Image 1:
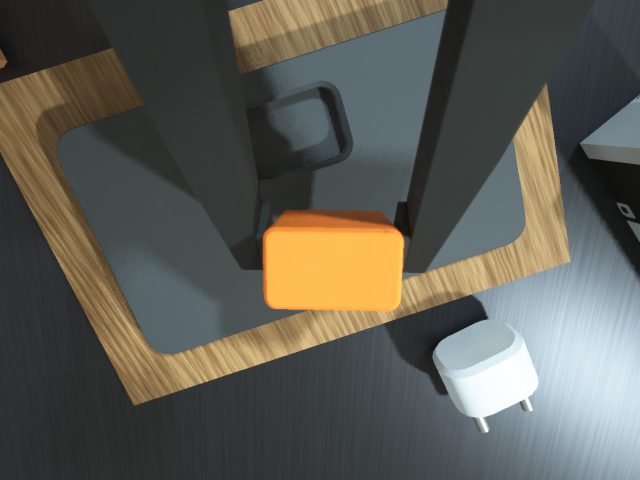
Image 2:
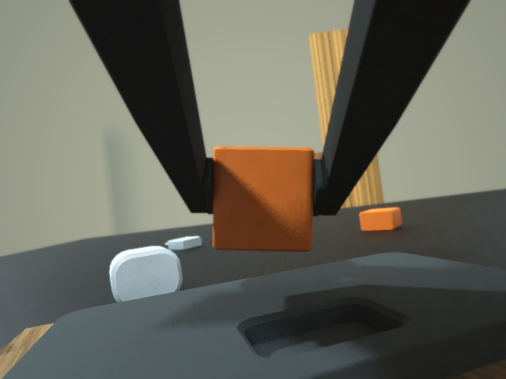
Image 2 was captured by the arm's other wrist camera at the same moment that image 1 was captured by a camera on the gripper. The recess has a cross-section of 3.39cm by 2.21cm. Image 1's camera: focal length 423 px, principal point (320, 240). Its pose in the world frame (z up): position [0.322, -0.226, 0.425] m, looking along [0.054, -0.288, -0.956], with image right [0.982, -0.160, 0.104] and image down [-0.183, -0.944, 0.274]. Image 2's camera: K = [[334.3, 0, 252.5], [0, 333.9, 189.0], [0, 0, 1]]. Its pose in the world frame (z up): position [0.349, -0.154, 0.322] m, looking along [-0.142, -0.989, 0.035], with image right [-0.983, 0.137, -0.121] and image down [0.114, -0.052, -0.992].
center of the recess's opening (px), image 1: (289, 135)
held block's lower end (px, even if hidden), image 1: (332, 242)
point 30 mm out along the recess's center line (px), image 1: (293, 140)
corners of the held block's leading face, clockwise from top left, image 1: (283, 212), (383, 213), (381, 271), (283, 269)
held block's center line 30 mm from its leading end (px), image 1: (332, 269)
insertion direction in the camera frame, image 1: [-0.10, -0.27, 0.96]
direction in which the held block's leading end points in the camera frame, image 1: [0.03, -0.20, 0.98]
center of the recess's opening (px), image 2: (318, 321)
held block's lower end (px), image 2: (262, 245)
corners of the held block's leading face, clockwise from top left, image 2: (221, 239), (303, 240), (310, 252), (214, 250)
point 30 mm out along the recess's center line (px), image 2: (302, 195)
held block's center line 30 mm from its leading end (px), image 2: (263, 153)
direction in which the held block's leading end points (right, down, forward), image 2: [-0.01, 1.00, 0.05]
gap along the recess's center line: 16 mm
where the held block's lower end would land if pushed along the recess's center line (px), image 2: (268, 292)
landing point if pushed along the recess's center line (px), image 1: (326, 228)

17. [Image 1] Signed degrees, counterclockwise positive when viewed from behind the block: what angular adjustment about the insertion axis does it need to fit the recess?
+18

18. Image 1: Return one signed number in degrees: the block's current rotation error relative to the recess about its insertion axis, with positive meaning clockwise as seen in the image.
18

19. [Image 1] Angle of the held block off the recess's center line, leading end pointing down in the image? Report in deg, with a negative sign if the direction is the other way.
+5

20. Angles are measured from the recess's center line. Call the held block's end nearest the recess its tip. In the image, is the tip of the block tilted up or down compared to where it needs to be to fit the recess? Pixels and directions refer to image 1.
down

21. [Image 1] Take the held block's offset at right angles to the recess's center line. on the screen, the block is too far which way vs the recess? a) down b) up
a

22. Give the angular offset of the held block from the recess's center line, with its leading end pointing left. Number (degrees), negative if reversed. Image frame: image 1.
-8

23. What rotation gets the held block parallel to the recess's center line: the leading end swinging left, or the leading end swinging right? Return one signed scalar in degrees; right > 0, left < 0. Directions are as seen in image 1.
-8

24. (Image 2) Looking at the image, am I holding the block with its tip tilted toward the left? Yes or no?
Yes

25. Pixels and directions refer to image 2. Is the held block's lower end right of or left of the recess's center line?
left

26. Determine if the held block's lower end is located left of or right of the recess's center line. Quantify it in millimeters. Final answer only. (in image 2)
left, 13 mm

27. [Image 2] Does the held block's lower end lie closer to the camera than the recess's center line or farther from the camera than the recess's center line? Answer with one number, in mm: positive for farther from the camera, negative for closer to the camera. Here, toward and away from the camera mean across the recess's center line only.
+29

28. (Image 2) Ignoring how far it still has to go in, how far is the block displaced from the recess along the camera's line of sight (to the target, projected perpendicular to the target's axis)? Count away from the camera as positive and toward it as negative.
+29 mm
